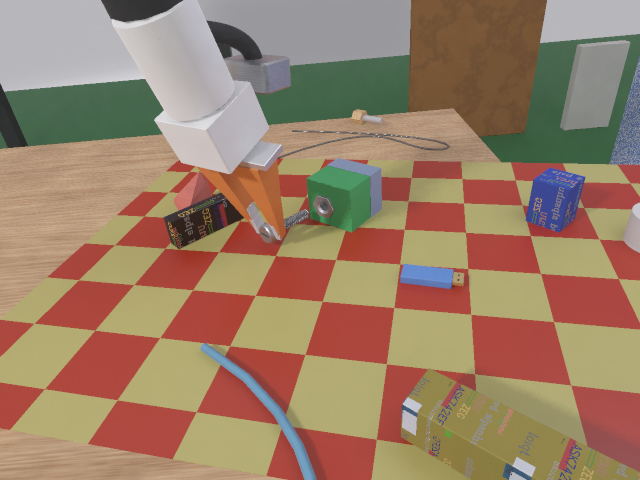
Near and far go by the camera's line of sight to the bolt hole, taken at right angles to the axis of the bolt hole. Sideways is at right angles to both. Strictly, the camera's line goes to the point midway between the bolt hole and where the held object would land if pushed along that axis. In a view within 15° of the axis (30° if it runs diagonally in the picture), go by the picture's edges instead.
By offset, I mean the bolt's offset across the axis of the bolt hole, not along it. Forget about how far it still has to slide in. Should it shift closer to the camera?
Yes
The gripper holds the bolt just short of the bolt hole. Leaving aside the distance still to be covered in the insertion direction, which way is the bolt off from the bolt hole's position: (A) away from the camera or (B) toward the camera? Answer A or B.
A
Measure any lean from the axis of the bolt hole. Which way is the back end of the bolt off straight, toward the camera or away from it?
Away from the camera, by 6°.
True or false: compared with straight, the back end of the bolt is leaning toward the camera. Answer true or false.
false
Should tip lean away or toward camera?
away
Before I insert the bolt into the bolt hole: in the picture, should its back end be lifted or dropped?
Dropped
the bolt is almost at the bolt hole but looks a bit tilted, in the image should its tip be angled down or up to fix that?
its tip should be angled up.
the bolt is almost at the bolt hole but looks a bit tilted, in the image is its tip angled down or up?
its tip is angled down.
